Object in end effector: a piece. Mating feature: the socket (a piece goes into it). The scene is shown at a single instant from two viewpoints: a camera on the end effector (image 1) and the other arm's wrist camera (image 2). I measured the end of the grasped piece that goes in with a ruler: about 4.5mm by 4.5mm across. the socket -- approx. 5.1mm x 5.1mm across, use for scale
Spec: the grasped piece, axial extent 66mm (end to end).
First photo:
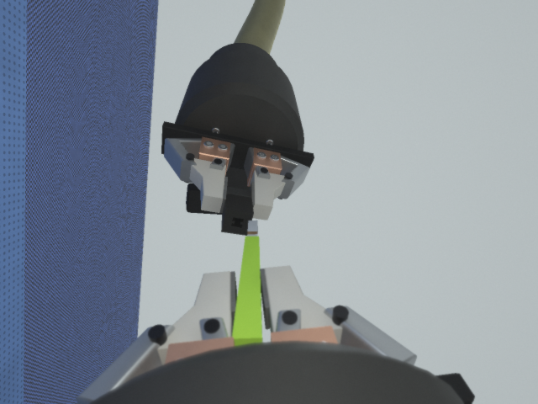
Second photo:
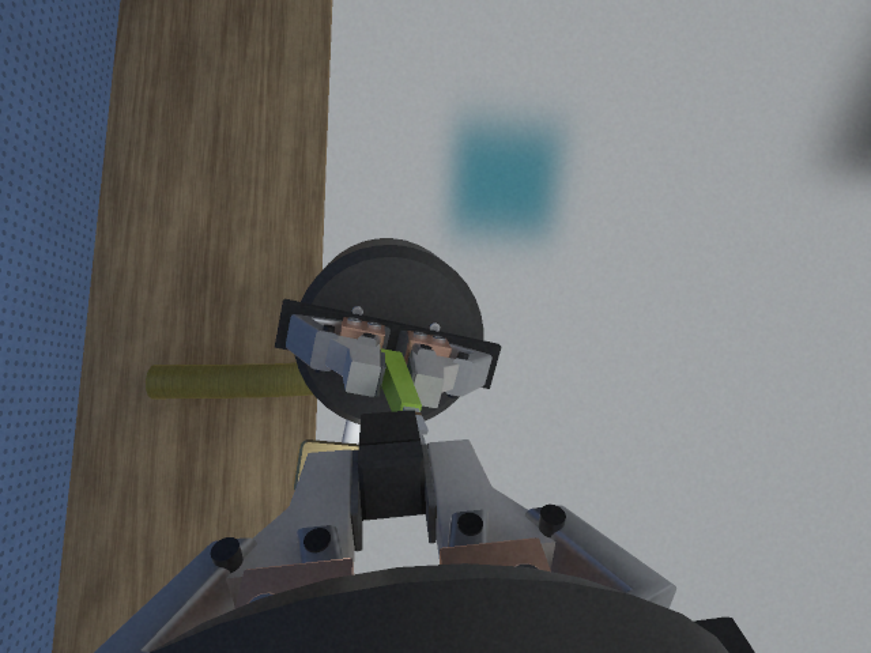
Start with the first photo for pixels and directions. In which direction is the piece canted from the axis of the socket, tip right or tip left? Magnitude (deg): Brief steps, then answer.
Tip at (253, 224)
50 mm back along its center line: (249, 305)
If it were straight, that would be at (263, 307)
The difference has a component of 13.3 px left
At about 3.0 px/mm, that's 13.3 / 3.0 = 4.4 mm
Its tail end leans asin(4.4 / 50) = 5° that way, so its tip points right
So: 5 deg right
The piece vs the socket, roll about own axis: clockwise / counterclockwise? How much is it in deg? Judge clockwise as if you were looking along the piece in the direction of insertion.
16 deg counterclockwise
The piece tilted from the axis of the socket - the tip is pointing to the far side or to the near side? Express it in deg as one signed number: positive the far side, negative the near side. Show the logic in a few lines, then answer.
Tip at (253, 224)
50 mm back along its center line: (249, 305)
If it were straight, that would be at (263, 307)
The difference has a component of 2.9 px to the near side
At about 2.07 px/mm, that's 2.9 / 2.07 = 1.4 mm
Its tail end leans asin(1.4 / 50) = 2° that way, so its tip points to the far side
So: +2
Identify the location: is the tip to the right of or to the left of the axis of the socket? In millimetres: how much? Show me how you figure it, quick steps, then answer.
Tip at (253, 224), socket at (237, 222)
Gap along the axis ≈ 1.6 mm
Pushed straight in, it lands at (253, 222)
Its miss has a component of 15.7 px right
Scale that way ≈ 2.07 px/mm
Offset = 15.7 / 2.07 = 7.6 mm
So: 7.6 mm right
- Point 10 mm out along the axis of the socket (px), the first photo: (237, 235)
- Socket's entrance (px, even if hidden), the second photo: (389, 436)
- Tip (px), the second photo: (418, 437)
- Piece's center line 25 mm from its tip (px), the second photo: (404, 401)
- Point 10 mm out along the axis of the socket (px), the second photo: (388, 419)
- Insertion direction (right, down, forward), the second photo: [0.12, 0.23, -0.97]
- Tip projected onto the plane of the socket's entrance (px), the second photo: (419, 440)
